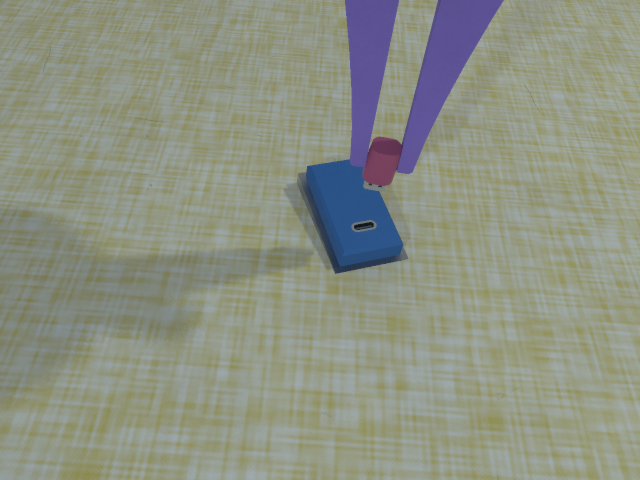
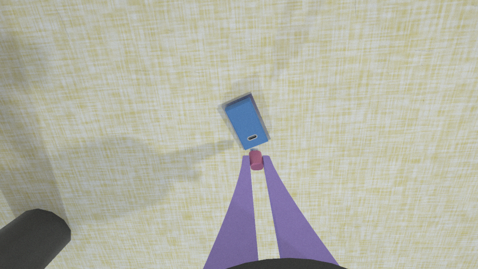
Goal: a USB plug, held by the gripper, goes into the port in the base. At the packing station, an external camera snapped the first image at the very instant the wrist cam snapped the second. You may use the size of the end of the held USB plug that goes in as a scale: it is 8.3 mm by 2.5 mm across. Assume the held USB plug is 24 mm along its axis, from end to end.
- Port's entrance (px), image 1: [364, 226]
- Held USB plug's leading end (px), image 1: [373, 188]
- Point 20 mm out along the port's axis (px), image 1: [372, 193]
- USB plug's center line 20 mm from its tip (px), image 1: [384, 153]
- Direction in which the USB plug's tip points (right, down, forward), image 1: [-0.12, 0.53, 0.84]
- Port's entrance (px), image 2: [252, 137]
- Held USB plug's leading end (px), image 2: [254, 149]
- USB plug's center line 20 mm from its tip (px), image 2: [256, 163]
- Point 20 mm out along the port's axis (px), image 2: [253, 147]
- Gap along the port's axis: 23.4 mm
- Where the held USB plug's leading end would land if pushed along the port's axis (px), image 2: [252, 137]
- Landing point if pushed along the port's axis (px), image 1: [364, 226]
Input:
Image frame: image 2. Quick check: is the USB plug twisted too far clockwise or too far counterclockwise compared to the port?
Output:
clockwise
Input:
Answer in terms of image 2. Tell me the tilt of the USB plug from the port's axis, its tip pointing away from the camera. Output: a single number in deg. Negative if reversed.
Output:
-4
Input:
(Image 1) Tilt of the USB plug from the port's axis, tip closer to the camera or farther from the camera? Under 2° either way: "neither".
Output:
Farther
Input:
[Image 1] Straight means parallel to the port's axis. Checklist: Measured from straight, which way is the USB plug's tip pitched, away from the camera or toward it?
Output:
The tip is pitched 4° away from the camera.
